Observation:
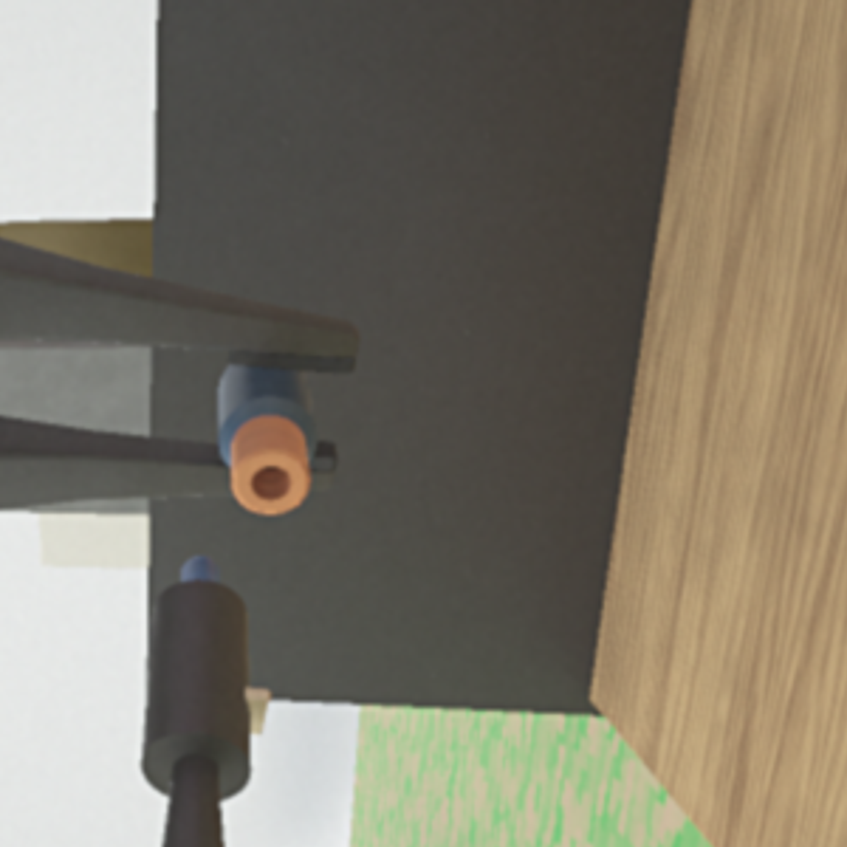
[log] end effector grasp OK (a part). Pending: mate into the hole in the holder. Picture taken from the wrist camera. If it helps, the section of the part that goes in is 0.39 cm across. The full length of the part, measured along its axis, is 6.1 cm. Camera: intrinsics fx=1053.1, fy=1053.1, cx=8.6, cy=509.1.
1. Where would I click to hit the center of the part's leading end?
(201, 567)

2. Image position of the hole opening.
(271, 483)

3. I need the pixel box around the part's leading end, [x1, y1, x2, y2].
[185, 556, 216, 579]

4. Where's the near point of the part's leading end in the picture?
(200, 556)

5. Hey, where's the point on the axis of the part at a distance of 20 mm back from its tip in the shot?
(197, 710)

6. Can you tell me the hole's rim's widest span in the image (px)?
41 px

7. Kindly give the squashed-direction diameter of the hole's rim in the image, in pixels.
34 px

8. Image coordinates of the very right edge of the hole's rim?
(291, 482)

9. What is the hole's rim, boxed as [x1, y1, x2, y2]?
[250, 465, 291, 500]

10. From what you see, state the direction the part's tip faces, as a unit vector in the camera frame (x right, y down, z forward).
[0.16, -0.60, 0.78]

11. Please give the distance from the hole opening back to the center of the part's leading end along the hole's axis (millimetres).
12 mm

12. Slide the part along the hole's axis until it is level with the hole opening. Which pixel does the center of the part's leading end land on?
(202, 510)

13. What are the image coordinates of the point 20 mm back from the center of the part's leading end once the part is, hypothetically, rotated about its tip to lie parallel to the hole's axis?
(197, 694)

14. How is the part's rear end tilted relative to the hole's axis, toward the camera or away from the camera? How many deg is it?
away, 5.5 degrees

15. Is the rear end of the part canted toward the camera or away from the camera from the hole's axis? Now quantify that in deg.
away, 5.5 degrees

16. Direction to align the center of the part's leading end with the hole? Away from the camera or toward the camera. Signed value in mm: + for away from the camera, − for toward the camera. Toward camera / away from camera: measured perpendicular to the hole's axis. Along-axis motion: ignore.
-3

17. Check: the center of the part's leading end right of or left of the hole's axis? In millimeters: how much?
left, 8 mm
